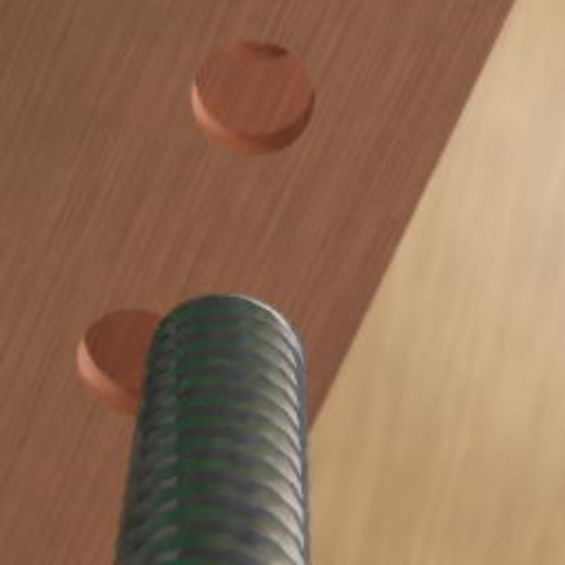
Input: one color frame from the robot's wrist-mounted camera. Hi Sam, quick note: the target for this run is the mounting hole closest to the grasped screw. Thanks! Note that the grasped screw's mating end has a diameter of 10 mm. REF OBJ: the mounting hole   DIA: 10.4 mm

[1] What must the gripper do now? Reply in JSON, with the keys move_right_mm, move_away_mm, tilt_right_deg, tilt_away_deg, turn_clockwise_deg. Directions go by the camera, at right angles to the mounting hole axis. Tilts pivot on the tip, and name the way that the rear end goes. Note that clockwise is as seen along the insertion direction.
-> {"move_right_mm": 0.7, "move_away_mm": -2.1, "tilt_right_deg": 0, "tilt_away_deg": 0, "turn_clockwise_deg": 0}
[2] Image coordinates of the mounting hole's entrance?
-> [252, 98]
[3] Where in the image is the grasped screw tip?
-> [225, 360]
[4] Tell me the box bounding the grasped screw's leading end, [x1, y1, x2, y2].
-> [148, 288, 303, 430]
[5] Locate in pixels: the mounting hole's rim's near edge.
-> [256, 40]
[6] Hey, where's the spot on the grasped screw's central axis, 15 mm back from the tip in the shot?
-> [214, 522]
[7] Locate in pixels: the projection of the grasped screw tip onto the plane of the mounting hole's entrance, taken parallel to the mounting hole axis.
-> [243, 120]
